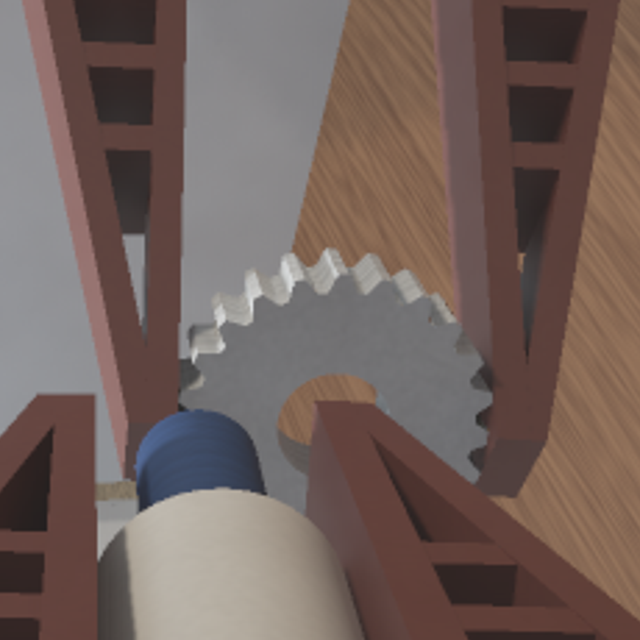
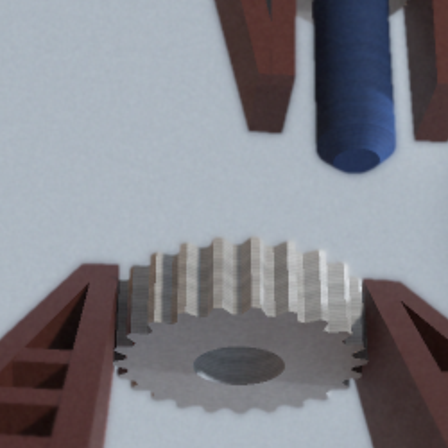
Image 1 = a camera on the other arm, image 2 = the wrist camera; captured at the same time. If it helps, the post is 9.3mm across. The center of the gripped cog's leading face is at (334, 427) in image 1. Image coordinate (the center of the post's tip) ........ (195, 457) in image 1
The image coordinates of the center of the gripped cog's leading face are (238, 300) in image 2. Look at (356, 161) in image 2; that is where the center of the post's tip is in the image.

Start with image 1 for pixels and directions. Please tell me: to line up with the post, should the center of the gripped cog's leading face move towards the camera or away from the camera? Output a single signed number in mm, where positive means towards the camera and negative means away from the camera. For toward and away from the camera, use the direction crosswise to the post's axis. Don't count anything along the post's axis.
7.1
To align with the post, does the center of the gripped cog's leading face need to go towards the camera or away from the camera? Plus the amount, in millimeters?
7.1 mm towards
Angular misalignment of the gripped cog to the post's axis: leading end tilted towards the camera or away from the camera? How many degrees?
1° away
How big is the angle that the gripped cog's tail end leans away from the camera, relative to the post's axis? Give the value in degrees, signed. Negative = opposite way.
-1
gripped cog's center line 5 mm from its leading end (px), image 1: (326, 407)
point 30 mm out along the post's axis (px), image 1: (178, 338)
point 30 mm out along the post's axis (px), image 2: (366, 406)
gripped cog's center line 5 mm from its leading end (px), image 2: (238, 341)
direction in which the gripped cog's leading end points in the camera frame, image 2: [0.03, -0.90, 0.43]
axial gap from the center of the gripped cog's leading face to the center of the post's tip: 16.7 mm
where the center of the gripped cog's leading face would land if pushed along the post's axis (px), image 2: (240, 172)
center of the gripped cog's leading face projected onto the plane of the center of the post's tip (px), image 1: (361, 503)
